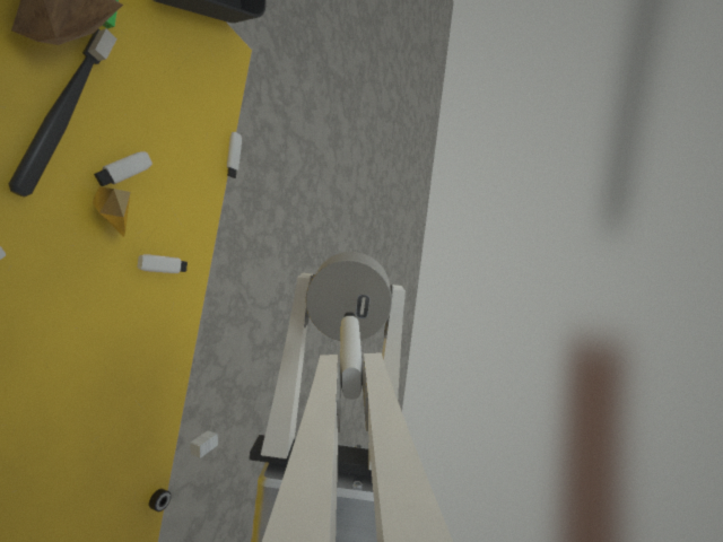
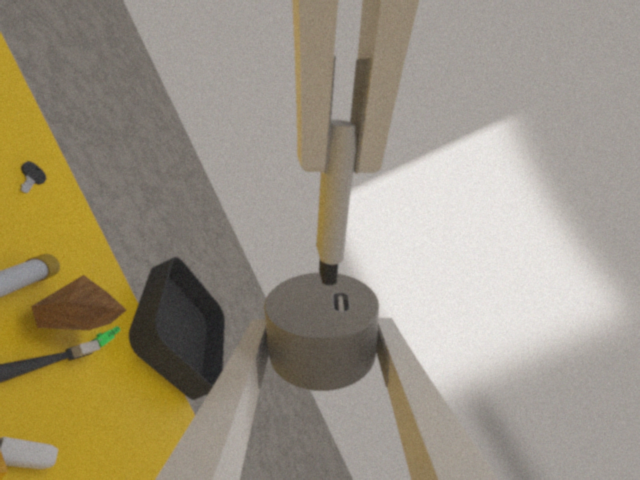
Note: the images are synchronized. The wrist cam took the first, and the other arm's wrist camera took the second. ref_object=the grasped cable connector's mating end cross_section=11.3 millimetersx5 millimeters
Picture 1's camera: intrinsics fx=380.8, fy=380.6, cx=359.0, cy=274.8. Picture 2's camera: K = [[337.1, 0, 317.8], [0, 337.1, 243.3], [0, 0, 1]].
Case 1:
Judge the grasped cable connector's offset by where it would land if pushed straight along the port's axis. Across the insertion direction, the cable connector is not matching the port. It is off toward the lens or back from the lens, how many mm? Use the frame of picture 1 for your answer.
Back from the lens, 4 mm.

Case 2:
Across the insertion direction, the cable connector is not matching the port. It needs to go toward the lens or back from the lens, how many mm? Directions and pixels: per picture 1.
Toward the lens, 4 mm.
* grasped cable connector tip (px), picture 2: (327, 276)
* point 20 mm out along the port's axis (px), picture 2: (341, 254)
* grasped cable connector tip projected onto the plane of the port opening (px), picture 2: (327, 308)
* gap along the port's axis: 14 mm

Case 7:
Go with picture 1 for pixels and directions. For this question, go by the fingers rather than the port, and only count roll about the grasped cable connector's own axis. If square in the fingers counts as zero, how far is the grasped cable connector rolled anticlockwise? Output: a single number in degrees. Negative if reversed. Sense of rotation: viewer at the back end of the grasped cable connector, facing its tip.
0
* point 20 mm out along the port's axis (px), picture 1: (361, 320)
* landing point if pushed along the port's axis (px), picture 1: (351, 313)
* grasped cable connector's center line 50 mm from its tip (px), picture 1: (351, 382)

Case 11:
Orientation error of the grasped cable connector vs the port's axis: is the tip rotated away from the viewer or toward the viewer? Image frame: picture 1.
toward

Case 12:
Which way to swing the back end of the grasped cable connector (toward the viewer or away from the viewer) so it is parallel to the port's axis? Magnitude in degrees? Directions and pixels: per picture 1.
toward, 2 deg
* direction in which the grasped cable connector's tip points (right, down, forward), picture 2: [-0.06, 0.89, 0.46]
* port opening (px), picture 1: (362, 306)
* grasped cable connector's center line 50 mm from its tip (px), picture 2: (340, 125)

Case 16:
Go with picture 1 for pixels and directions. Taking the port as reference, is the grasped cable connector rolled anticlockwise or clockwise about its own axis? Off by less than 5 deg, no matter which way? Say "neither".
anticlockwise
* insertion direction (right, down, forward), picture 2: [0.02, 0.91, 0.42]
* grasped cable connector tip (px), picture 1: (349, 323)

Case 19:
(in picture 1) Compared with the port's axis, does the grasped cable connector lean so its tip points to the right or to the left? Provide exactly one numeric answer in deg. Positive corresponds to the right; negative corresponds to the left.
-4

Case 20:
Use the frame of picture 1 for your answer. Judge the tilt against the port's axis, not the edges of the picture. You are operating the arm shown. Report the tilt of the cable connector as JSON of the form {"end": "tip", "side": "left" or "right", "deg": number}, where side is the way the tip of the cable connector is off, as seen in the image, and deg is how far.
{"end": "tip", "side": "left", "deg": 4}
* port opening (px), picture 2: (341, 301)
